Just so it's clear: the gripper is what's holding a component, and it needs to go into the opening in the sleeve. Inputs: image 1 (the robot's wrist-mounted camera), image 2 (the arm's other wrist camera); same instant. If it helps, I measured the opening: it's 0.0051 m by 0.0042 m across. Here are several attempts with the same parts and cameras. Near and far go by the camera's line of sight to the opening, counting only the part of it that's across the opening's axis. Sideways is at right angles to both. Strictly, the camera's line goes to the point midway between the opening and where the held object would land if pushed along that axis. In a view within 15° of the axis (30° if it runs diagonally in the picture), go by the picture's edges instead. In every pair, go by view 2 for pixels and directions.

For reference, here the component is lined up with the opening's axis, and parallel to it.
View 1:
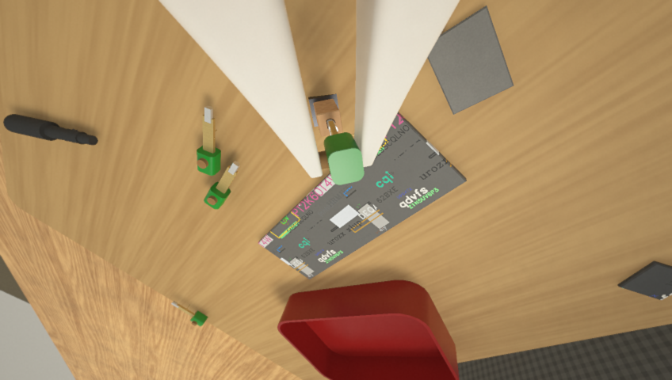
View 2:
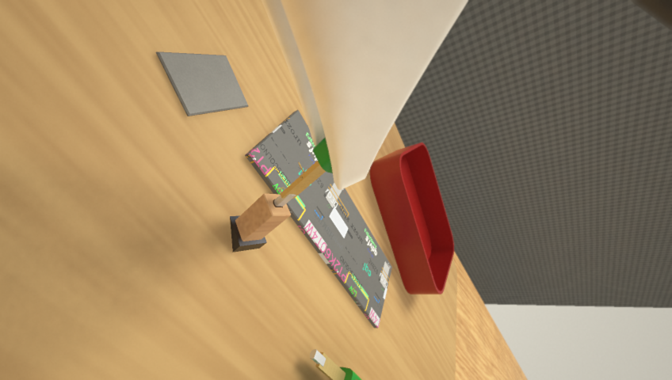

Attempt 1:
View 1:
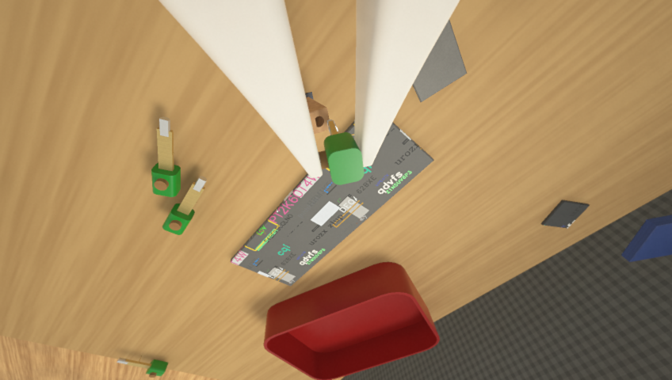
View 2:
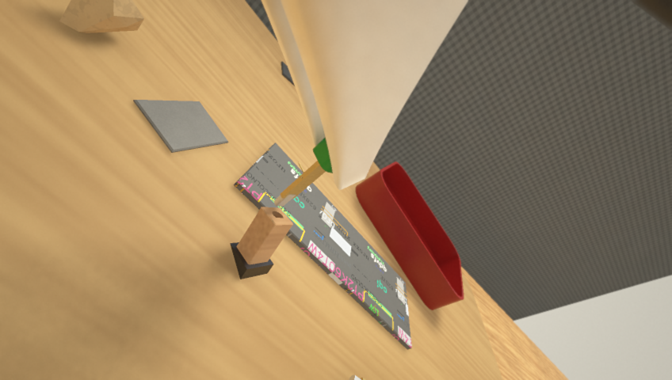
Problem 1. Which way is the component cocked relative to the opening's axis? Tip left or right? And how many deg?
12.8° left

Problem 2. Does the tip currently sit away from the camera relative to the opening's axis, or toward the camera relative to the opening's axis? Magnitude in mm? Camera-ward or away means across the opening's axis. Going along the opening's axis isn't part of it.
3.9 mm away

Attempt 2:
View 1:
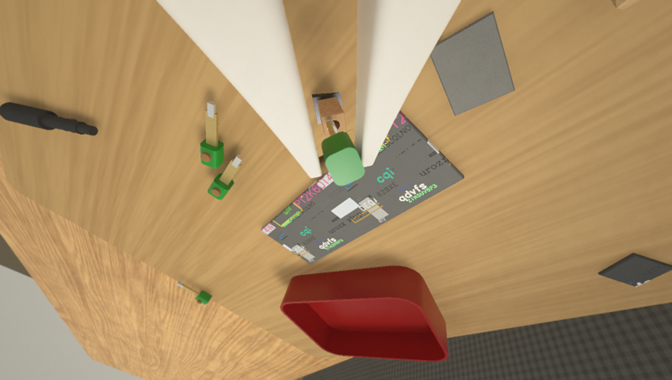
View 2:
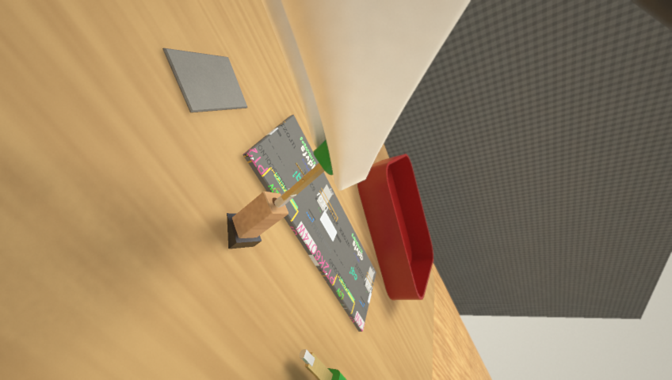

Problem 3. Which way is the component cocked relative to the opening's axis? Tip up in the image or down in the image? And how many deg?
2.7° down

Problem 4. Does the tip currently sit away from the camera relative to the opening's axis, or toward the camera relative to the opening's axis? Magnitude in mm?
2.8 mm toward

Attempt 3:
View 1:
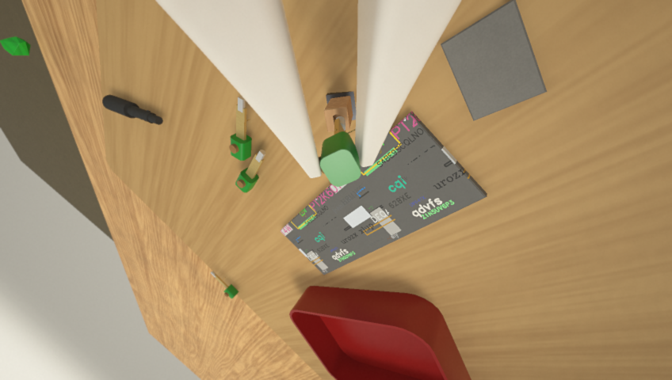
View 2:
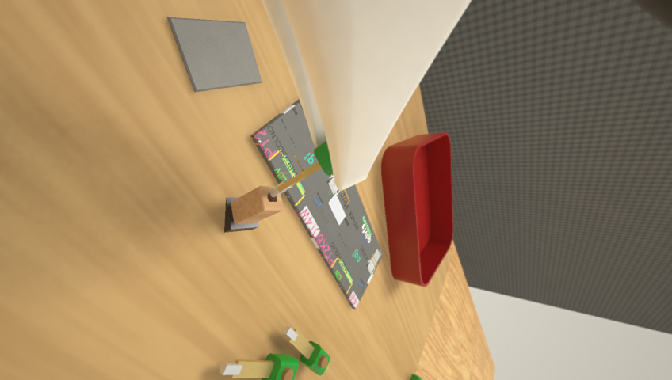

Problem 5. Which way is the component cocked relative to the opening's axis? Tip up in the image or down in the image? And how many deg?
3.8° down

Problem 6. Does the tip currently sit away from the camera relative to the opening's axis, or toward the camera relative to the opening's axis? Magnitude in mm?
0.9 mm away

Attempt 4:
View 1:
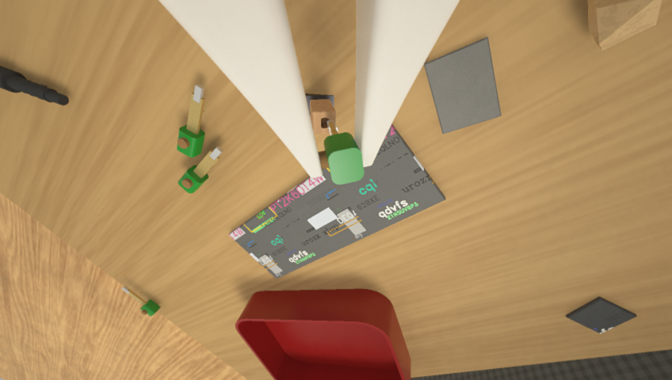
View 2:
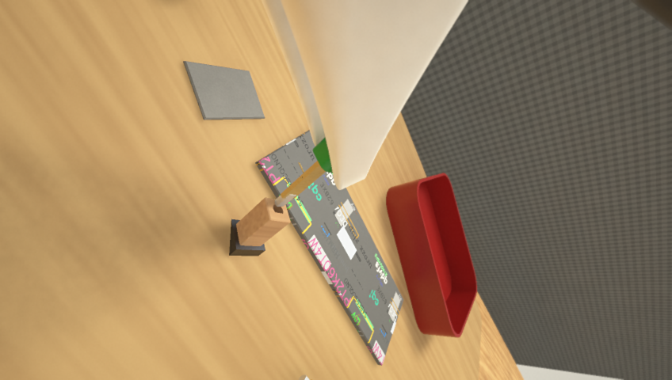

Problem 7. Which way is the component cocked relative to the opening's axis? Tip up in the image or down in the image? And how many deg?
0.3° down

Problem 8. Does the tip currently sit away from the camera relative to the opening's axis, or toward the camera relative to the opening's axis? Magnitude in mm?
2.2 mm away
